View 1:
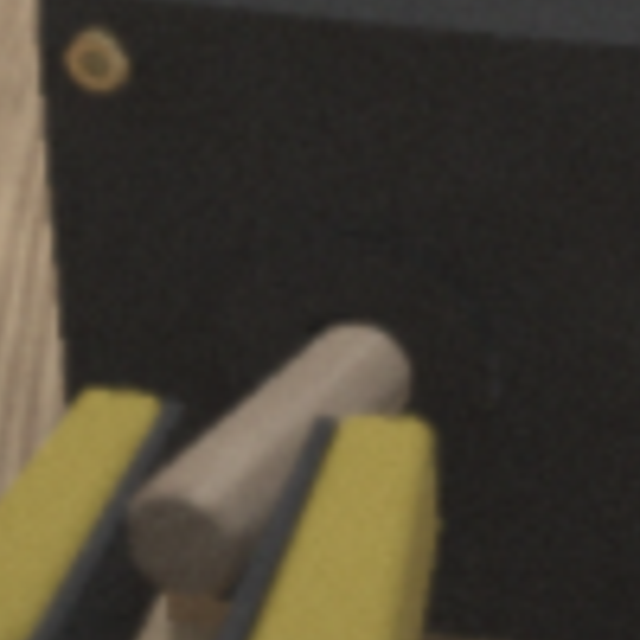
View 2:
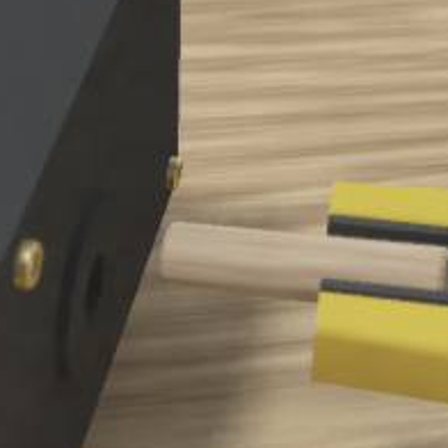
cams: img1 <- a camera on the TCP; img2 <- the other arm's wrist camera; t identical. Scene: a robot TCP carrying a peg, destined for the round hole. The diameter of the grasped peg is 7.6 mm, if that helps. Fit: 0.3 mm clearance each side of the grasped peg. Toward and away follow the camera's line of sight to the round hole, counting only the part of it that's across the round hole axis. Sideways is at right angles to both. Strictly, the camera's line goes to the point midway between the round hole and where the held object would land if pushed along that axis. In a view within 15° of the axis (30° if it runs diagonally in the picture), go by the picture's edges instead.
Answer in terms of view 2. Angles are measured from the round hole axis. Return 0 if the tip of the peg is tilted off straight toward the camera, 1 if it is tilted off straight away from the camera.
1
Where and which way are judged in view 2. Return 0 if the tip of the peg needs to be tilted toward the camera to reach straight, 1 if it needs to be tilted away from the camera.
0
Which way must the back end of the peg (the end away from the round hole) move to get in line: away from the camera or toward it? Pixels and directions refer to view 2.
Away from the camera
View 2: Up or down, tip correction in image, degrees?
Up 3.7°
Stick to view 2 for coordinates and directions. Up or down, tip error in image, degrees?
Down 3.7°
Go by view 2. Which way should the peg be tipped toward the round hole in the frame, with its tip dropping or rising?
rising
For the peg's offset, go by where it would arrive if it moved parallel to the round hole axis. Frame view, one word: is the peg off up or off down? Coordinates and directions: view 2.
up
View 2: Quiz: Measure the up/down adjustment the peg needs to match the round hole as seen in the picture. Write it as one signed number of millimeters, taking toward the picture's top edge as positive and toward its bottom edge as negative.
-5.3 mm
